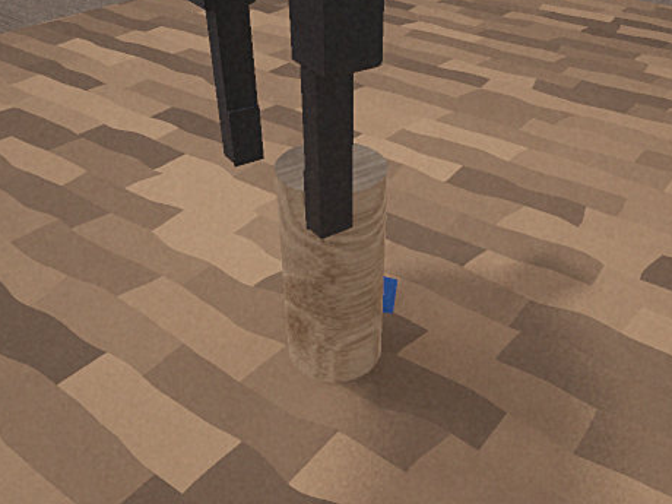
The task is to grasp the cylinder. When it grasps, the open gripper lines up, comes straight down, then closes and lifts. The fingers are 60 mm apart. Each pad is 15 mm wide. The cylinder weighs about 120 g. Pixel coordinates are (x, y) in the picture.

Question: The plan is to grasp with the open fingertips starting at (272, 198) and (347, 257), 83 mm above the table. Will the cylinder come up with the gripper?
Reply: Yes.
